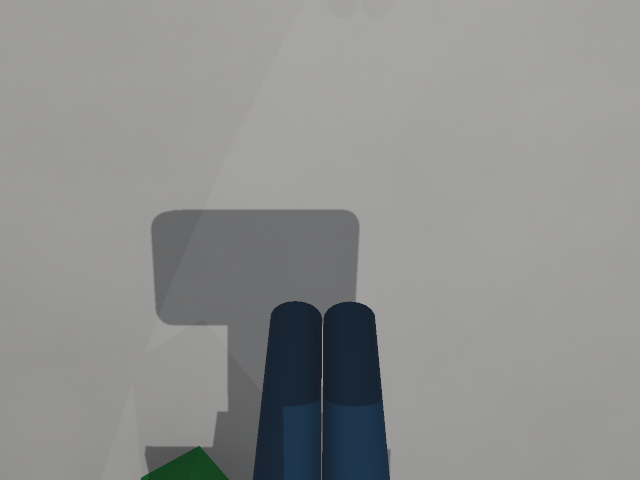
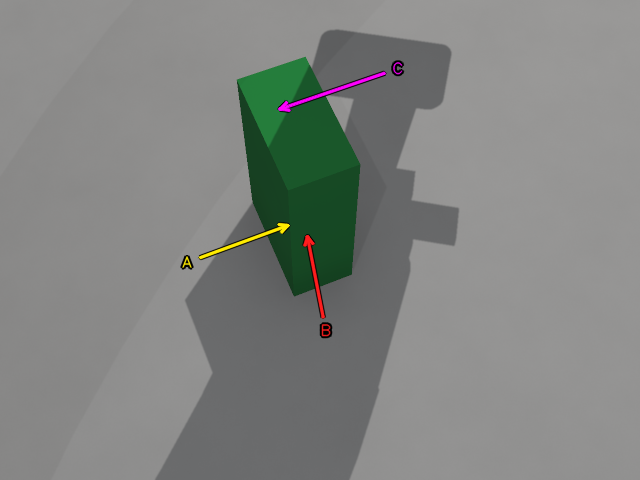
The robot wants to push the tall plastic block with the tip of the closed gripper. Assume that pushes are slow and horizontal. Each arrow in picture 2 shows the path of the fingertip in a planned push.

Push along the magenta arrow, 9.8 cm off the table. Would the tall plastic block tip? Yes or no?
Yes

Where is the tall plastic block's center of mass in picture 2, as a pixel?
[299, 185]
